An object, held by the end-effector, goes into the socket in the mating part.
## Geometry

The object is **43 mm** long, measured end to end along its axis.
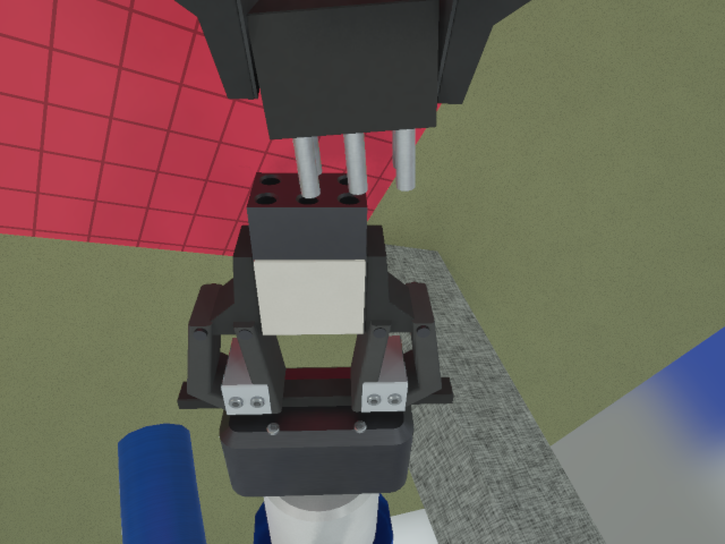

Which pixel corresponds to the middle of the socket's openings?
(308, 188)

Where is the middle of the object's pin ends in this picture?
(357, 179)

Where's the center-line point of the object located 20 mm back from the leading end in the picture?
(351, 103)

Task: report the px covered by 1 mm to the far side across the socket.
1.6

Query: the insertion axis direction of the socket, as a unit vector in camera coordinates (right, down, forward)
[-0.03, 0.80, 0.60]

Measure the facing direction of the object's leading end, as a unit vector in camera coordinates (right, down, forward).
[0.07, 0.79, 0.60]

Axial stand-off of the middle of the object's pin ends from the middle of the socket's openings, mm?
11.2 mm

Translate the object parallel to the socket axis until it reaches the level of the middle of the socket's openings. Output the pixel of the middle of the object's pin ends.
(357, 216)

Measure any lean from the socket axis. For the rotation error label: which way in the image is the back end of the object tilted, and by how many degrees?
Left, 6°

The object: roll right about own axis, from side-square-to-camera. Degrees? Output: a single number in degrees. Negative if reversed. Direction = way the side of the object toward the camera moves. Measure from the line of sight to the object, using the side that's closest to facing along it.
-1

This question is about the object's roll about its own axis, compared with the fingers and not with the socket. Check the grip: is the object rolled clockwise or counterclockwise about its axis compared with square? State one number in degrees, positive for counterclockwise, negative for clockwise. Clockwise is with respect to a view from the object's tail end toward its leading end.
0

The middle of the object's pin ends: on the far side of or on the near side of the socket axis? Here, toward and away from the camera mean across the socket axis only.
near side

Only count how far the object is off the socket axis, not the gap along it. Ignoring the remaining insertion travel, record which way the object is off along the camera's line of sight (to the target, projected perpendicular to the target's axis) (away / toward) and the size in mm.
Toward, 16.2 mm

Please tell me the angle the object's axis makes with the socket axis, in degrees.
6

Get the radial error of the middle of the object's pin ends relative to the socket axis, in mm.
21.3
